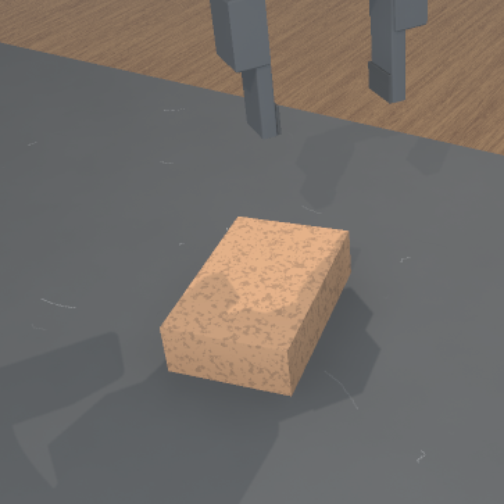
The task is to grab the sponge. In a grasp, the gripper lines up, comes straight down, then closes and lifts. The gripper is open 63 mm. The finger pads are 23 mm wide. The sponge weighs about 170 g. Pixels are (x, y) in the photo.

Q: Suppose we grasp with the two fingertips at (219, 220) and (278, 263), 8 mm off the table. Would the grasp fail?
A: Yes
